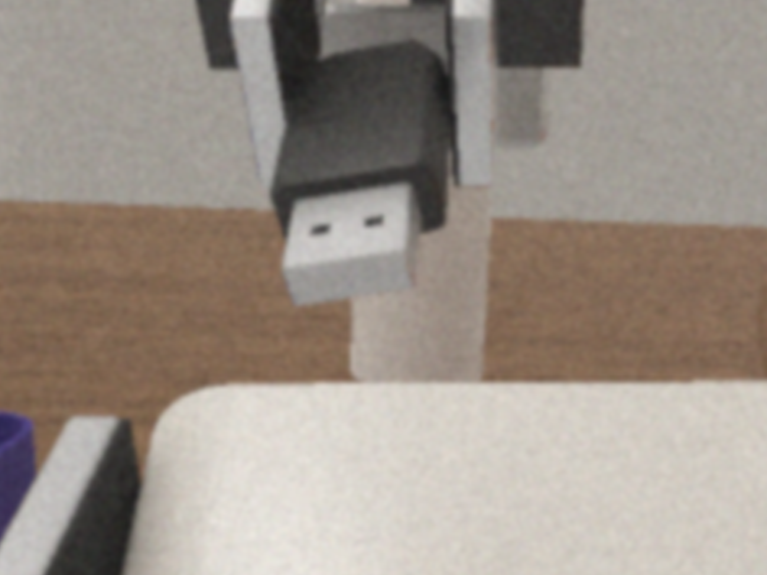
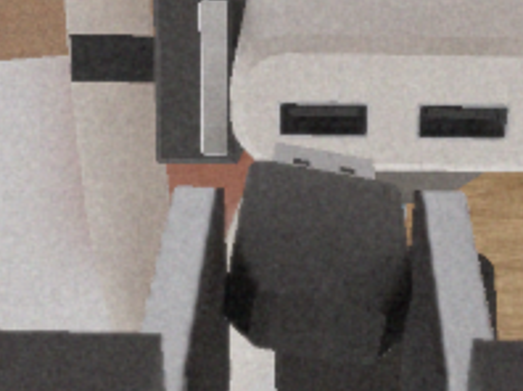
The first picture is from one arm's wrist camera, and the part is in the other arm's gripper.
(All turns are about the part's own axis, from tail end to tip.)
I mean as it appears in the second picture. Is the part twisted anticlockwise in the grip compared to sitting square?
No
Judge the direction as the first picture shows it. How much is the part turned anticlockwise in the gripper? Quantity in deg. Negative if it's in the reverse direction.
10
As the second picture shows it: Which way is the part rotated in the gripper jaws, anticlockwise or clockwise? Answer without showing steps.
Clockwise
